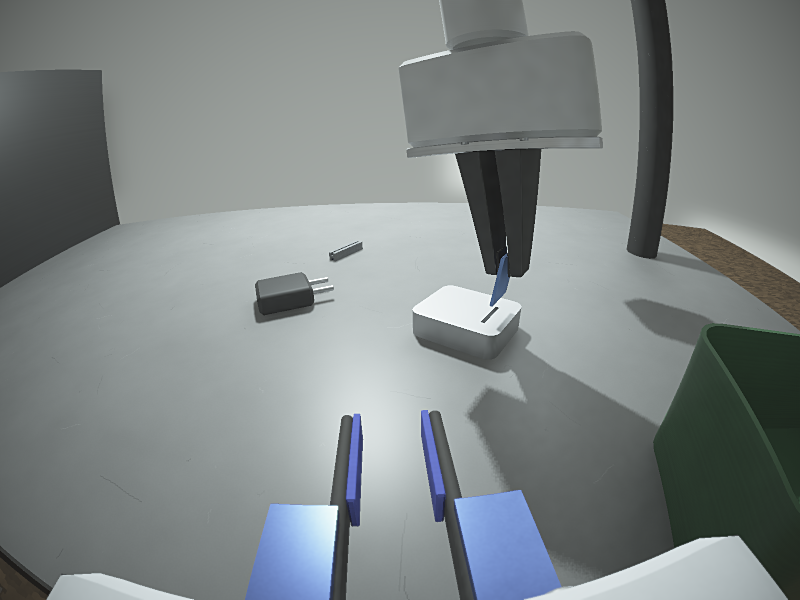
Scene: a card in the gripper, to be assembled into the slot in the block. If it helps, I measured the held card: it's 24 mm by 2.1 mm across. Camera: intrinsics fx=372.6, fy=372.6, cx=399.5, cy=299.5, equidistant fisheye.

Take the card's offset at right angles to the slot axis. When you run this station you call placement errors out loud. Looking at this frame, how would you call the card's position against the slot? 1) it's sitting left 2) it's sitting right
2
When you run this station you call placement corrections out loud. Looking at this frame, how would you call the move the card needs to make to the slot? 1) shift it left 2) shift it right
1
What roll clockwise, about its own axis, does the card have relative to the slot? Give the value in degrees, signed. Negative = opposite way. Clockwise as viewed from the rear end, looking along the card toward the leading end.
-1
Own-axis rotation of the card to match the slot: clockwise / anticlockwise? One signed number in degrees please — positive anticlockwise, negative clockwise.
-1
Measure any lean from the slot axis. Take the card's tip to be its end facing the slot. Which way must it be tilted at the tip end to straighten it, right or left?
right
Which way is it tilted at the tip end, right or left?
left
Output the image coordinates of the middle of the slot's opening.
(490, 314)
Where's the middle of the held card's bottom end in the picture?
(497, 298)
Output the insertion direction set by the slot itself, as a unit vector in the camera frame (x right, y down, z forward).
[0.02, 0.90, 0.44]
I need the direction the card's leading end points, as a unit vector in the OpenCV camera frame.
[-0.10, 0.85, 0.52]
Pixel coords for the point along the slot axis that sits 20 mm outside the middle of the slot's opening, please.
(493, 285)
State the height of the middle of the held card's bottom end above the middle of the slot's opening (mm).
11.1
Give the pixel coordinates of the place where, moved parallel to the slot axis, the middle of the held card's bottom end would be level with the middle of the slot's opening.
(496, 314)
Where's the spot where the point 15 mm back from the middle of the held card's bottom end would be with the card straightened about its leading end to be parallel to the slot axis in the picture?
(500, 276)
